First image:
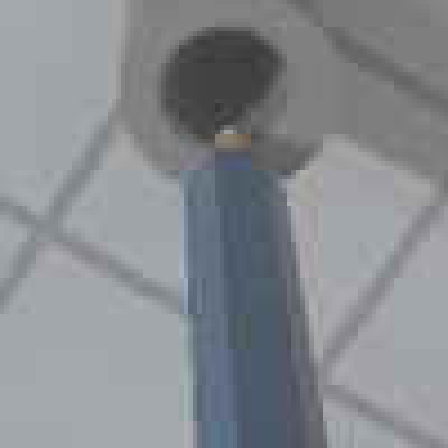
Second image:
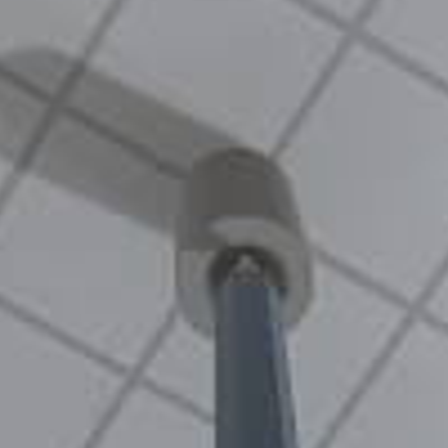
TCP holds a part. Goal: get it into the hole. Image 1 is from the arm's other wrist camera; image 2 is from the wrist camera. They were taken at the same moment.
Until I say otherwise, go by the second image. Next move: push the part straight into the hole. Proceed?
Not yet. Move the part 4.0 mm to the far side. Then slide it straight in.
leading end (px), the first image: x=228, y=131
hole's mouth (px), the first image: x=229, y=92
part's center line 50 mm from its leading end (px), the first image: x=250, y=339
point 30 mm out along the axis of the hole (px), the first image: x=237, y=204
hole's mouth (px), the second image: x=244, y=283
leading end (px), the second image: x=244, y=258
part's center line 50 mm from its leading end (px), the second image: x=253, y=397
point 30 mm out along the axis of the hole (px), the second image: x=252, y=358
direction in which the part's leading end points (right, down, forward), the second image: [0.01, -0.26, 0.97]
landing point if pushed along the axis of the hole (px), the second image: x=244, y=258
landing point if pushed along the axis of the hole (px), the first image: x=228, y=131
